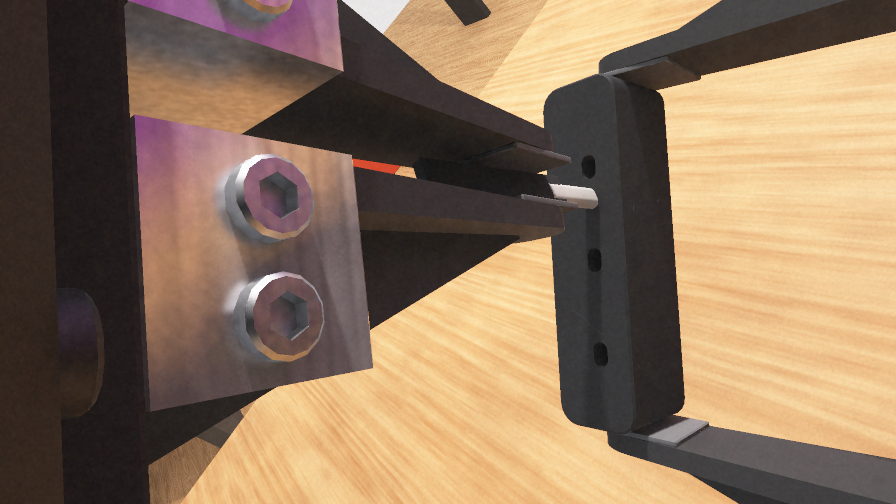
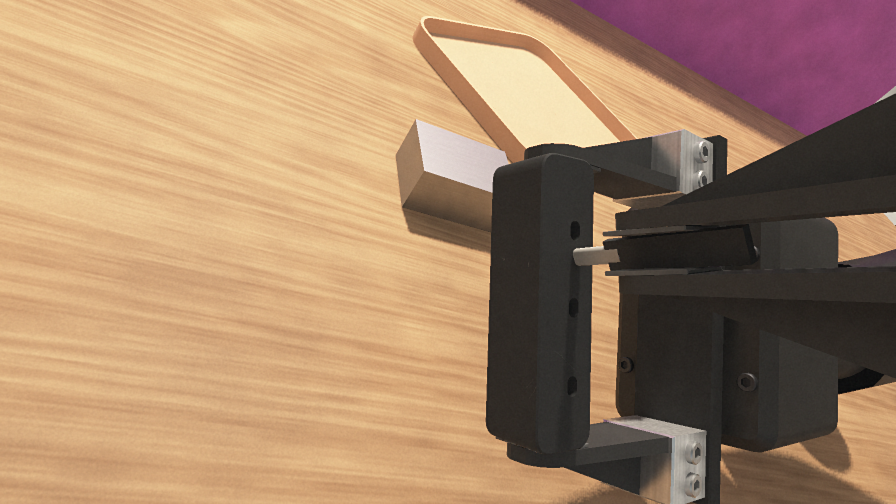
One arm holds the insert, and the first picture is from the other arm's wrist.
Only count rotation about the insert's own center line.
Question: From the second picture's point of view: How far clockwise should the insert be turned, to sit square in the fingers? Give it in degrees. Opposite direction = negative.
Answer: +17
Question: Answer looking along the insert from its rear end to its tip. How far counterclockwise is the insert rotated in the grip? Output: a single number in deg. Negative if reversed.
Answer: +17
